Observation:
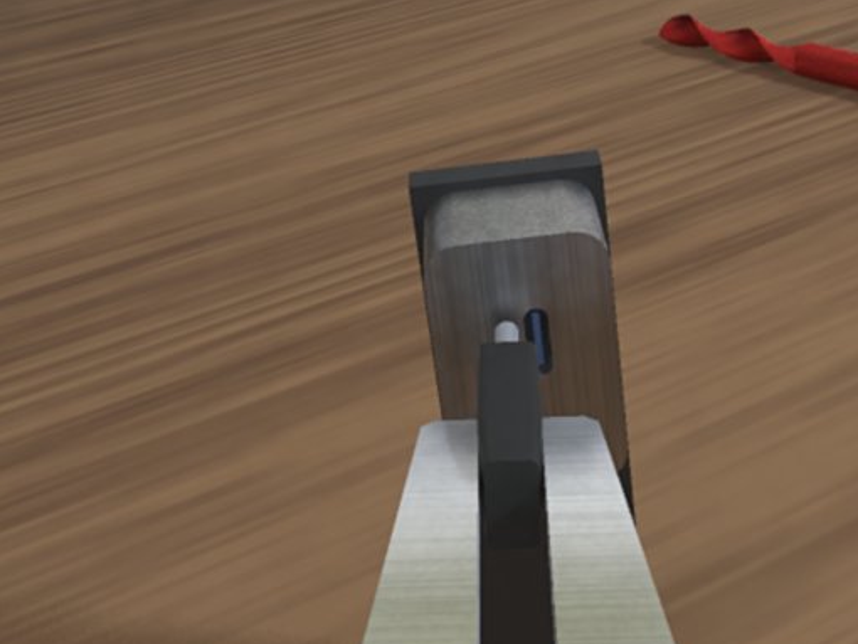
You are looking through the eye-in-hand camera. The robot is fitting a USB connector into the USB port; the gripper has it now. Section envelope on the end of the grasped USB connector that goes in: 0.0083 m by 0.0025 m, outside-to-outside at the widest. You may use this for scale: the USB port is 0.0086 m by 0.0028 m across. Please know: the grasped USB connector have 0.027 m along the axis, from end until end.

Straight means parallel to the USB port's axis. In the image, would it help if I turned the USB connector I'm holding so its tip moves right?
No
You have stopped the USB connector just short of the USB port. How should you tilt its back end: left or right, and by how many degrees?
Right, 2°
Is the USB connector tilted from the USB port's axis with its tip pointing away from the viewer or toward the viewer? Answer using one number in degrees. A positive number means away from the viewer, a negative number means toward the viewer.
-1
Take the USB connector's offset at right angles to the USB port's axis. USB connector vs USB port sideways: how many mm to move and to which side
4 mm, right
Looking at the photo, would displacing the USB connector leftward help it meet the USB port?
No
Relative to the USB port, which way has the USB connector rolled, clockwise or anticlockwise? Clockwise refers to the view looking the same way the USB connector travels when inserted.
Clockwise
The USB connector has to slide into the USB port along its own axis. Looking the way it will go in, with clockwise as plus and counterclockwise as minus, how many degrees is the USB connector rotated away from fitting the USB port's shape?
+5°
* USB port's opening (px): (538, 342)
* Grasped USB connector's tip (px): (507, 353)
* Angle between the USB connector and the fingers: 0°
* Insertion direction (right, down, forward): [-0.03, -0.32, 0.95]
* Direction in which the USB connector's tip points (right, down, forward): [0.00, -0.34, 0.94]
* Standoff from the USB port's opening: 2 mm
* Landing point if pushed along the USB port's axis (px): (506, 345)
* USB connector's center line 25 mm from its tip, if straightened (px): (521, 490)
